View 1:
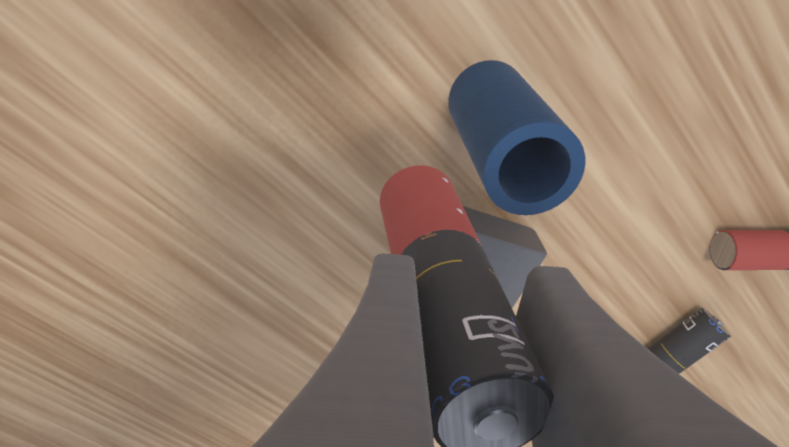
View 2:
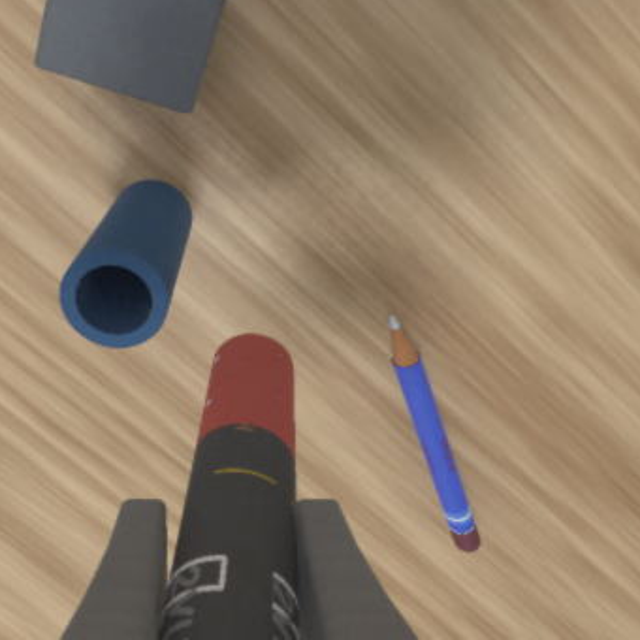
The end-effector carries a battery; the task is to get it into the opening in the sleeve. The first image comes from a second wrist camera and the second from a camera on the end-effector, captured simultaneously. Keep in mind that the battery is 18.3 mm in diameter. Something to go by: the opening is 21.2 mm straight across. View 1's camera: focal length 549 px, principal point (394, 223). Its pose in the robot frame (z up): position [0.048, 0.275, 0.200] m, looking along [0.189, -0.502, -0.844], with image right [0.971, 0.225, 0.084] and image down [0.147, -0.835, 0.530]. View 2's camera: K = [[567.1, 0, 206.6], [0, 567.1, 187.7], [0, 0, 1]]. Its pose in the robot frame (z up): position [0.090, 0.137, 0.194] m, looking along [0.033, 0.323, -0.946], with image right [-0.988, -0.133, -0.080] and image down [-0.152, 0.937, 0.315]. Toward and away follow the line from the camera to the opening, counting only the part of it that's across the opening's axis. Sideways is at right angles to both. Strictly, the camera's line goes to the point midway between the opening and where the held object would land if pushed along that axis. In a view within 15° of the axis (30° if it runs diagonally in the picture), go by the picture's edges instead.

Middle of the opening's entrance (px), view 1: (534, 171)
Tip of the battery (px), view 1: (416, 198)
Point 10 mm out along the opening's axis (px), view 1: (545, 187)
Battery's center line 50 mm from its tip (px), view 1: (468, 345)
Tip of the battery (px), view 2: (253, 367)
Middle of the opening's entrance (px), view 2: (113, 300)
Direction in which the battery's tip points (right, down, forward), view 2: [0.13, -0.32, 0.94]
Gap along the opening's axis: 23.1 mm
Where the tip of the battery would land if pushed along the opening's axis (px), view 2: (253, 313)
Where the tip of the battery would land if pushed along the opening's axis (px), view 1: (407, 157)
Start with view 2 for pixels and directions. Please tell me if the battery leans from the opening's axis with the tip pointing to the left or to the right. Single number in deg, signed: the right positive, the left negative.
2.8
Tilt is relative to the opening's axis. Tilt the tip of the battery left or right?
Left
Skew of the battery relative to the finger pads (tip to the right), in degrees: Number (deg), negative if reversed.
7.7
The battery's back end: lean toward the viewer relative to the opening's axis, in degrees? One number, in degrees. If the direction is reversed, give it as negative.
-1.1
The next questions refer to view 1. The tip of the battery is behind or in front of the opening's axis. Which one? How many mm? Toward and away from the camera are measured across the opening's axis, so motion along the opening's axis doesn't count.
In front, 21.5 mm
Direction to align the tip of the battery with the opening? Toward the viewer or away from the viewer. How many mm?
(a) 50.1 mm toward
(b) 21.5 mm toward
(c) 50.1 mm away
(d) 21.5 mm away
d
